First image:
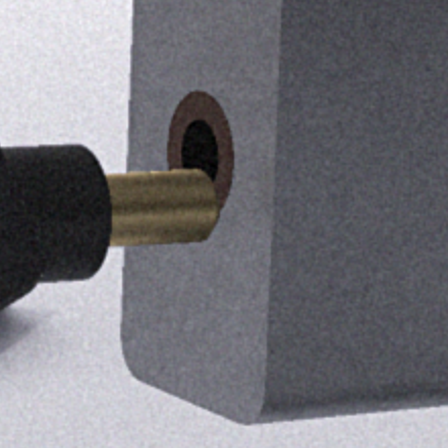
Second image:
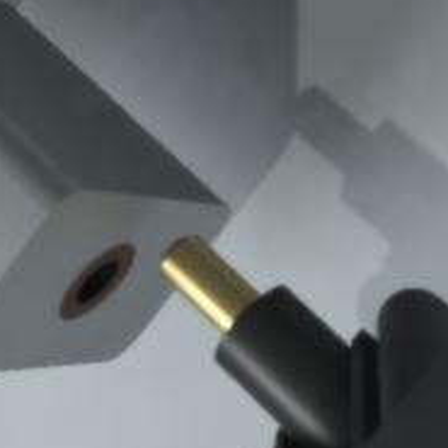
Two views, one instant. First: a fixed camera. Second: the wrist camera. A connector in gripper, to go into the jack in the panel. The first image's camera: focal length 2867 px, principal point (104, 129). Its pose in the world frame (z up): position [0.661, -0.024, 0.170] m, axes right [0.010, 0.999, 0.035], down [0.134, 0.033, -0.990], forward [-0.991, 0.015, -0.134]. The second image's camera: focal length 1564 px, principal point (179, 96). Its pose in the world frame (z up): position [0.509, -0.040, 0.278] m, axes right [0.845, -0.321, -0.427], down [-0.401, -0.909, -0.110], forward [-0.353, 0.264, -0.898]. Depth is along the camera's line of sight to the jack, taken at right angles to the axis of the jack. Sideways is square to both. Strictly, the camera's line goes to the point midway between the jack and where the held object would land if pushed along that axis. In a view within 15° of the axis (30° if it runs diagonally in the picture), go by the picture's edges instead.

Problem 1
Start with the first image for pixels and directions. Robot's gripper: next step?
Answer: Move the connector 3.8 mm toward the top of the picture and 6.7 mm away from the viewer. Then slide it straight in.
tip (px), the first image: (207, 205)
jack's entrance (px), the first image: (200, 155)
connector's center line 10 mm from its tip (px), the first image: (91, 211)
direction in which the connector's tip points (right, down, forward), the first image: [0.88, -0.03, 0.48]
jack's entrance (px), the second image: (97, 282)
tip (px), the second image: (174, 250)
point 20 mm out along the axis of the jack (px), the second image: (235, 420)
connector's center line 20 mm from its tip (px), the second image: (317, 387)
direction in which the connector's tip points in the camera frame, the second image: [-0.68, -0.61, 0.40]
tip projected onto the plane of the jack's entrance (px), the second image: (151, 228)
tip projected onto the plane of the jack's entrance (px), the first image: (246, 203)
